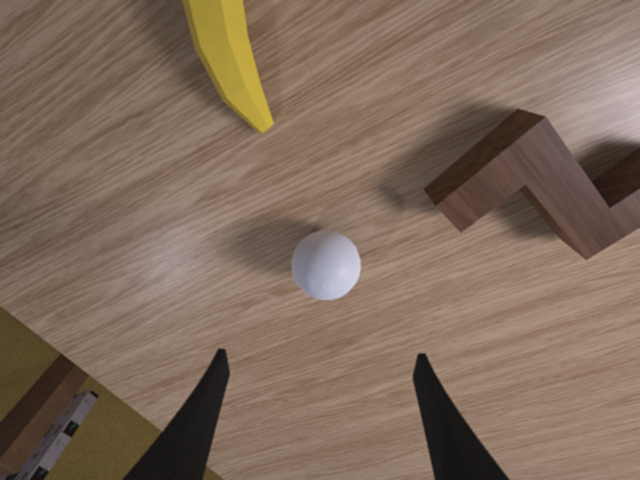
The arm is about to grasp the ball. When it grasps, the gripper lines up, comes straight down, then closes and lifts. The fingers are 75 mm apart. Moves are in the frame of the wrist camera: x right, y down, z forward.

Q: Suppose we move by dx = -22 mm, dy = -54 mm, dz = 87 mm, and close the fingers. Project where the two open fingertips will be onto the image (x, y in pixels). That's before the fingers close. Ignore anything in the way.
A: (232, 232) and (344, 234)

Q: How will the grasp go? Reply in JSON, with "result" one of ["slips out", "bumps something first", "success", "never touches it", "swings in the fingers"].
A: {"result": "bumps something first"}

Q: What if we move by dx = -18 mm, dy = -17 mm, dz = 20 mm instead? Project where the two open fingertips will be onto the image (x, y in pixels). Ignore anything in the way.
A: (201, 309) and (363, 312)

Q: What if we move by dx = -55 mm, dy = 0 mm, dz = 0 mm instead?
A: (90, 360) and (276, 365)
